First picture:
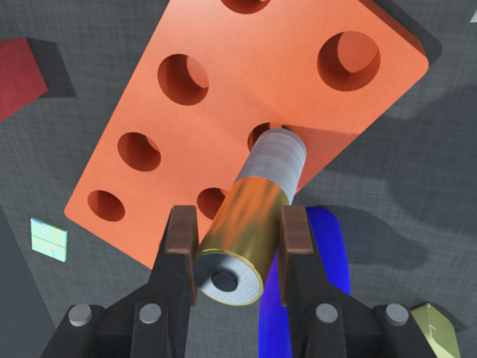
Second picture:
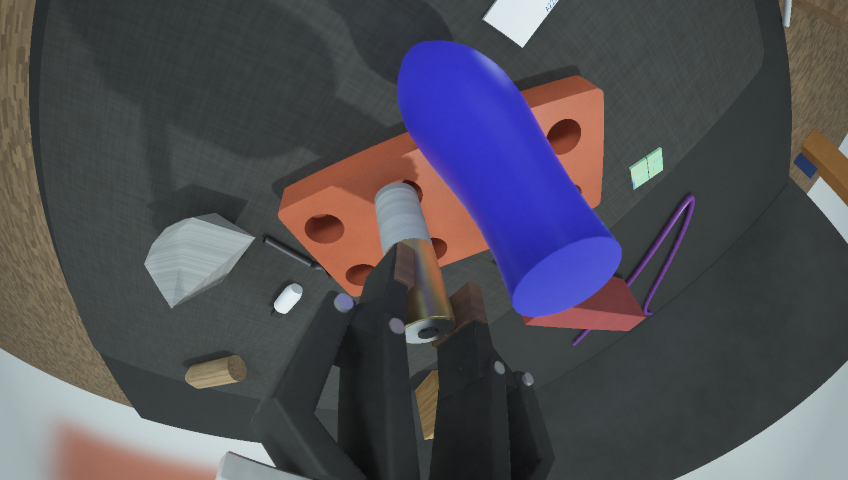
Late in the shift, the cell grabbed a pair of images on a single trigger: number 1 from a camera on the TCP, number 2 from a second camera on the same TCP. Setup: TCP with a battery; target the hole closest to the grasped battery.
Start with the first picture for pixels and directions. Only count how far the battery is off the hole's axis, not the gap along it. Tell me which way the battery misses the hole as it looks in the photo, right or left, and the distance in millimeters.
Right, 4 millimeters

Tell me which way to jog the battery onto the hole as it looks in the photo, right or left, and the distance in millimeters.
Left, 4 millimeters

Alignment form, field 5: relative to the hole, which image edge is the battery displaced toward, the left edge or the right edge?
Right edge

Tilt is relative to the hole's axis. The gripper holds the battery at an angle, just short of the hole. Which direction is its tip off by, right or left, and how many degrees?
Right, 4 degrees

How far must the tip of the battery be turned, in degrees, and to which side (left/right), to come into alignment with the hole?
4 degrees, left

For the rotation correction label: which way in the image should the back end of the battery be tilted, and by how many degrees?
Right, 4°

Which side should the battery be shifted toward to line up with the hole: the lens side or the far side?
the far side

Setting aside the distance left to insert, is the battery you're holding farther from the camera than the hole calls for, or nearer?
Nearer
